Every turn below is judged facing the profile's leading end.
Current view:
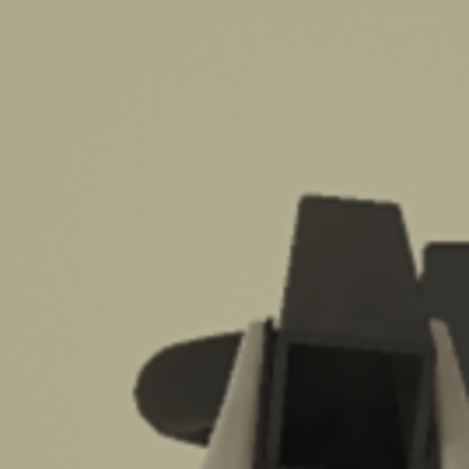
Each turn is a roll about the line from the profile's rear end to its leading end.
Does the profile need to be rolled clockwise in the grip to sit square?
yes
